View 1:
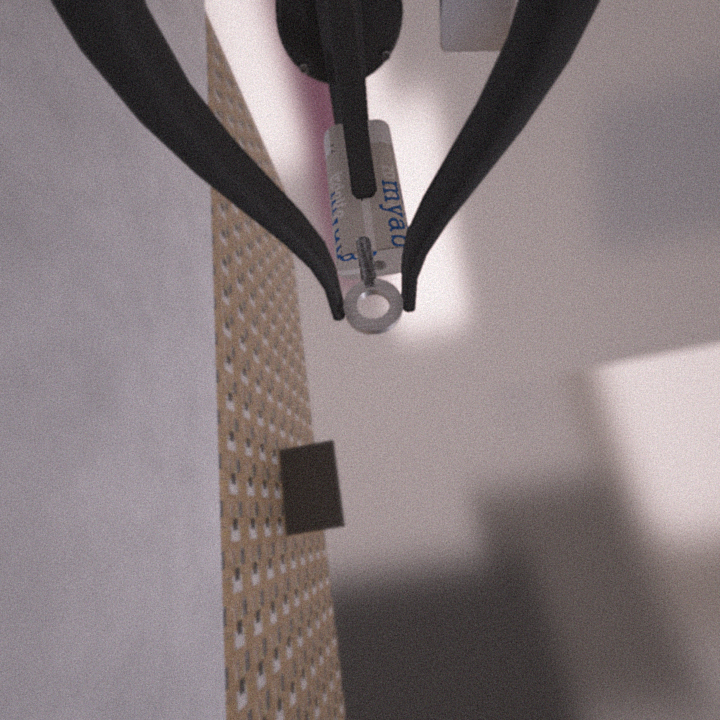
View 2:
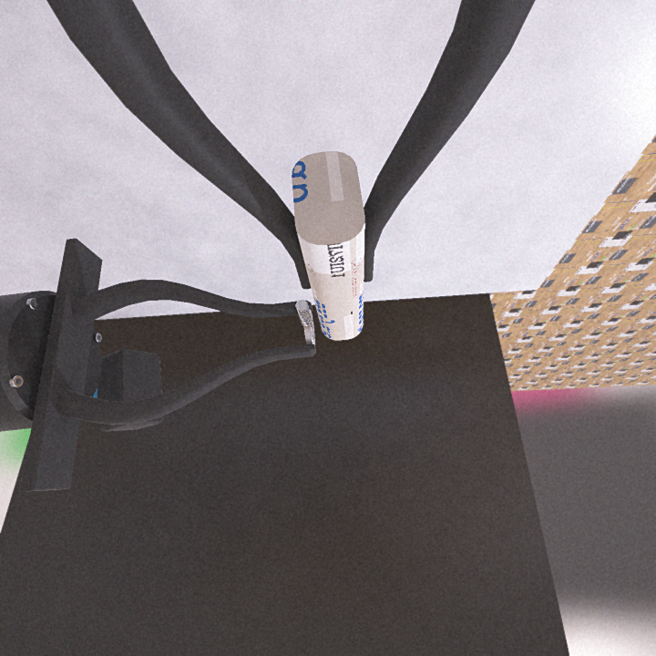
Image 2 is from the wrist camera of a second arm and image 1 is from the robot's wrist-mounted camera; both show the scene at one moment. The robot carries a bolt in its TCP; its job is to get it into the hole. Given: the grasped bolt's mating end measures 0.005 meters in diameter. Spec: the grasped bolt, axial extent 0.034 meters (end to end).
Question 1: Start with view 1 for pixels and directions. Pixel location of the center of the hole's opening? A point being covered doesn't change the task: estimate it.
(378, 265)
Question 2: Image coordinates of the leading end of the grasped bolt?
(363, 240)
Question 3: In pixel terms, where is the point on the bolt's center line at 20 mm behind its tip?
(371, 293)
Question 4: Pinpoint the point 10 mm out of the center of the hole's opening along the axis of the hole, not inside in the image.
(381, 289)
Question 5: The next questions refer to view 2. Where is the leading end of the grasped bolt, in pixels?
(301, 304)
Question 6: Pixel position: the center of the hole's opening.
(342, 309)
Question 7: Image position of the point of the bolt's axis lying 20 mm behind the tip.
(308, 324)
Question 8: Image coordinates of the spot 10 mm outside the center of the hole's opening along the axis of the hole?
(343, 319)
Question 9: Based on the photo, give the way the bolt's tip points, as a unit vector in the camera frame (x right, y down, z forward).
[-0.08, -0.39, -0.92]
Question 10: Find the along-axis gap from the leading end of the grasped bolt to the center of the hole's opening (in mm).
0.7
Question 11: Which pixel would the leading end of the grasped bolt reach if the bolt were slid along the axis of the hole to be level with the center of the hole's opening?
(301, 304)
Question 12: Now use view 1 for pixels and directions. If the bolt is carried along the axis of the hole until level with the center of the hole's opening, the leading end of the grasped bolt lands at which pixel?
(363, 238)
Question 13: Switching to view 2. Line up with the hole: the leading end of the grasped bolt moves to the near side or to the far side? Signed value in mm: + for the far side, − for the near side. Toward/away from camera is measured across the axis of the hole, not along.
-5.9
